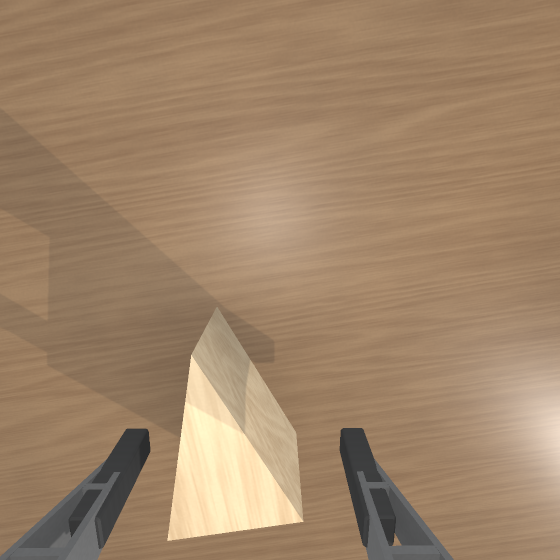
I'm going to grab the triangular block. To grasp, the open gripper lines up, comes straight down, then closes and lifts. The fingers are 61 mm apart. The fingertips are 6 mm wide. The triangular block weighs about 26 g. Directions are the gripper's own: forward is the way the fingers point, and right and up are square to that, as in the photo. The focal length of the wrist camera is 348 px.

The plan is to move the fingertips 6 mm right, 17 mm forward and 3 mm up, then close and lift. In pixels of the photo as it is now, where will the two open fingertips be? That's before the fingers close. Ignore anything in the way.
(183, 402) and (349, 402)

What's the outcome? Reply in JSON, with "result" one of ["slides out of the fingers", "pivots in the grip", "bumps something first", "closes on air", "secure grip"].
{"result": "secure grip"}

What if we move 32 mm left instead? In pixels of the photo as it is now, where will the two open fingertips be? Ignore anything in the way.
(48, 440) and (239, 439)

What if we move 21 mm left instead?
(84, 440) and (274, 439)
